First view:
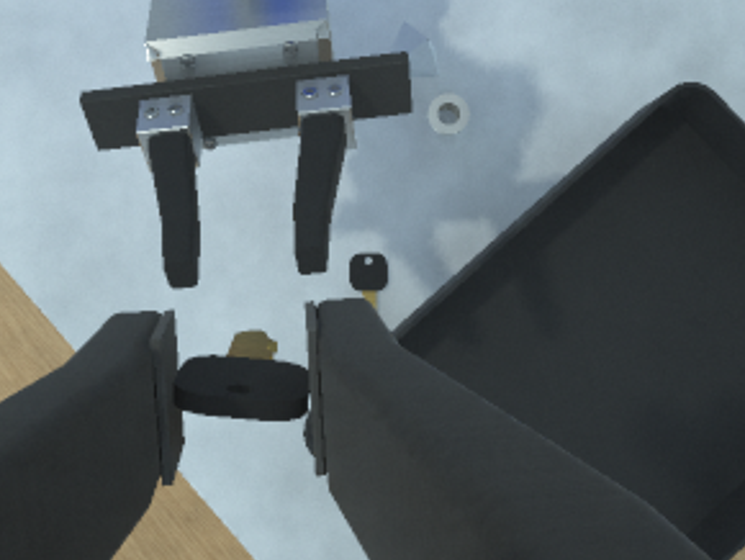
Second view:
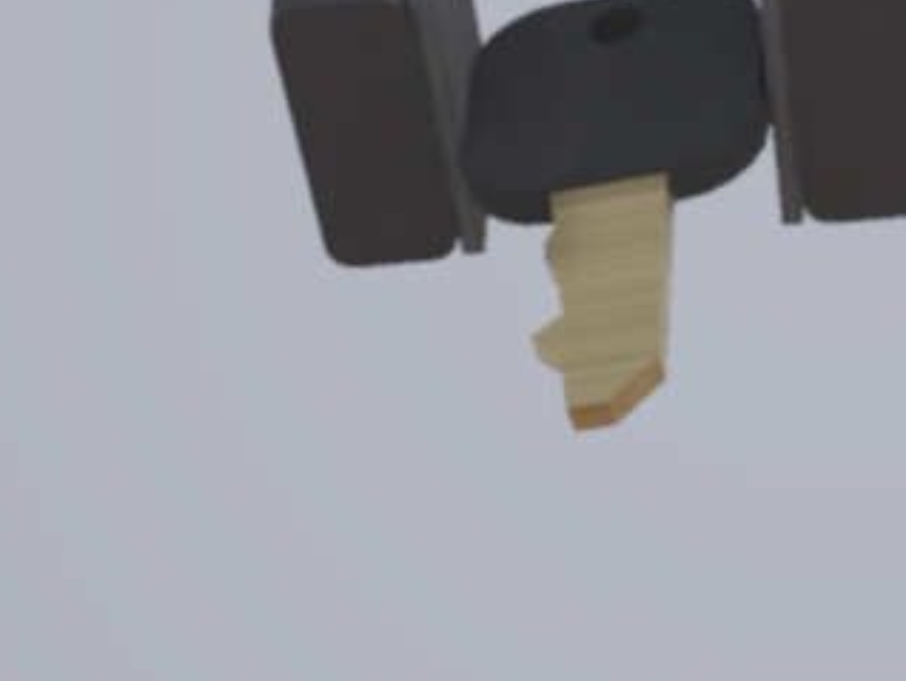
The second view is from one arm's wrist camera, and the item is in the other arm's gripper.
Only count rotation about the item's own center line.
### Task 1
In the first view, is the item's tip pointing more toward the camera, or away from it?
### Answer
away

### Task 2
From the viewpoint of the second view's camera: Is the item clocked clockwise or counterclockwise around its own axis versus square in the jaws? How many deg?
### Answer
counterclockwise, 8.3°

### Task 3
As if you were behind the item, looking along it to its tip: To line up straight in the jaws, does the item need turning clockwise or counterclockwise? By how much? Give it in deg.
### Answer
counterclockwise, 8.3°

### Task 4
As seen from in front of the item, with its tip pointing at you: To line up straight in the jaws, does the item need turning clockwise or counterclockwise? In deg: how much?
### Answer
clockwise, 8.3°

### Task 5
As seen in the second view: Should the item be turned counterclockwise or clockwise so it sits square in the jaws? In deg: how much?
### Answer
clockwise, 8.3°
